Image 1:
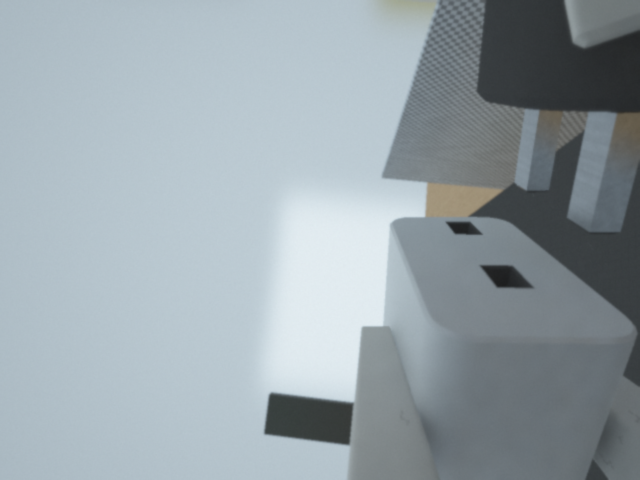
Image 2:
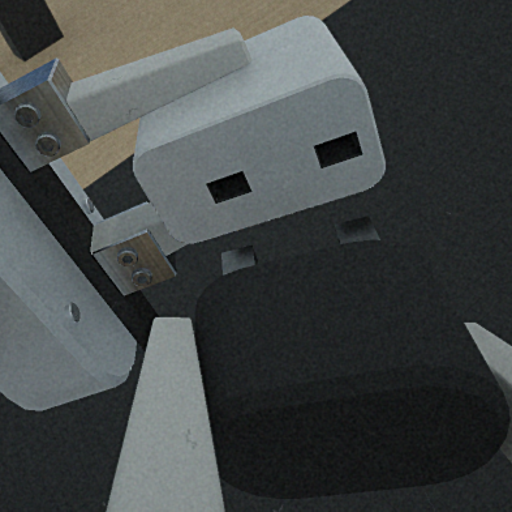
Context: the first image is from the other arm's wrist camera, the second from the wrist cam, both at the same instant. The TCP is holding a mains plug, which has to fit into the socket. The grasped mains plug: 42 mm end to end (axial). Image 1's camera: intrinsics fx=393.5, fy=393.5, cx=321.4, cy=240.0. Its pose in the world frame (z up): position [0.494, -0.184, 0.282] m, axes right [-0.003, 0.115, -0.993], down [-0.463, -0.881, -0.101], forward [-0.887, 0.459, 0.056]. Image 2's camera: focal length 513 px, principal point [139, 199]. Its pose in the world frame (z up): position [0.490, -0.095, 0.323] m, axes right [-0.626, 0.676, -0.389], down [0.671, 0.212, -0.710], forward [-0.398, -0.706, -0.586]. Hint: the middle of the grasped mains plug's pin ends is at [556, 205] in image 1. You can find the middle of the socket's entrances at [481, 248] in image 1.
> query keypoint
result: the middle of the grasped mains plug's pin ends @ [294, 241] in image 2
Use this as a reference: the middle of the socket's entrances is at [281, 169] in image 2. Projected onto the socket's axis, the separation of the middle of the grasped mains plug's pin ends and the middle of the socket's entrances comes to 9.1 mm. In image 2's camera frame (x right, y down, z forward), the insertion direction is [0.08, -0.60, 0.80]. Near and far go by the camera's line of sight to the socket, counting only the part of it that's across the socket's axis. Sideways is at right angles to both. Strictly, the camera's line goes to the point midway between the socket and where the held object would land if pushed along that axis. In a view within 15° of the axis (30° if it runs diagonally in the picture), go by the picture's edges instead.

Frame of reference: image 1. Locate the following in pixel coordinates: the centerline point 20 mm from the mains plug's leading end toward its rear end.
[580, 79]

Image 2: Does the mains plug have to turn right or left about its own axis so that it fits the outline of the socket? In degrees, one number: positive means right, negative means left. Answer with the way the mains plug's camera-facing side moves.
-3

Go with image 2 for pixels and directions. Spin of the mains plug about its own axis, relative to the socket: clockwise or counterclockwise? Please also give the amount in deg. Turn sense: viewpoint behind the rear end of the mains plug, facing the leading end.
Clockwise, 3°

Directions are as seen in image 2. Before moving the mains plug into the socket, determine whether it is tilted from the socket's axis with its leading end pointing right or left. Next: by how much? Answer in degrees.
0°

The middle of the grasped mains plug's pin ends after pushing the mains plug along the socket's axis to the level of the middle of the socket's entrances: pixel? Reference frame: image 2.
[286, 212]

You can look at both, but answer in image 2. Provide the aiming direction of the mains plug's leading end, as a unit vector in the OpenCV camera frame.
[0.09, -0.57, 0.82]

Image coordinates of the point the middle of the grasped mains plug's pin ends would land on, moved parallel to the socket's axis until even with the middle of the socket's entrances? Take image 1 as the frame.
[545, 253]

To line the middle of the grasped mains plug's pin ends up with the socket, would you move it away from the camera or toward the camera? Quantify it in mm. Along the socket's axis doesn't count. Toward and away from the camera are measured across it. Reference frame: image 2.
Toward, 10.8 mm

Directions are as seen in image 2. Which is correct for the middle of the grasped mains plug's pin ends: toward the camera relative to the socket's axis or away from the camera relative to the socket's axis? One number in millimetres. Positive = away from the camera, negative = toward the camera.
10.8

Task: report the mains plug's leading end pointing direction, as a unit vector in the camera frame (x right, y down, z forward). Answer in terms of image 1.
[0.04, 0.93, 0.38]

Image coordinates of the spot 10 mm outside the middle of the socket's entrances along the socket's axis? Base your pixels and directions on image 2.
[289, 199]

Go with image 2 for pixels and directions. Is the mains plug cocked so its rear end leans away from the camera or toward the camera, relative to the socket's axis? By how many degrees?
Toward, 2°

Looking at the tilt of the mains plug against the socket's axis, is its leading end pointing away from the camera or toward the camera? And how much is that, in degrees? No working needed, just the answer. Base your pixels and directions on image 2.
Away, 2°

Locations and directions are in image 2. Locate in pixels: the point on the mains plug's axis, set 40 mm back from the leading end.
[342, 433]

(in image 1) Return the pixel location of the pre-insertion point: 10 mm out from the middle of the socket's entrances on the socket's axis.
[489, 196]

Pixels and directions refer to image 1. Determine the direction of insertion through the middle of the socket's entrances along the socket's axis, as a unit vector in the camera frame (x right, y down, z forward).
[0.00, 0.93, 0.38]

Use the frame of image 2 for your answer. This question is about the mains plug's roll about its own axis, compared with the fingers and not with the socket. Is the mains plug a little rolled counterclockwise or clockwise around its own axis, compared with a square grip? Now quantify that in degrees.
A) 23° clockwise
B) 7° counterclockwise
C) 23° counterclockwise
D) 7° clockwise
C
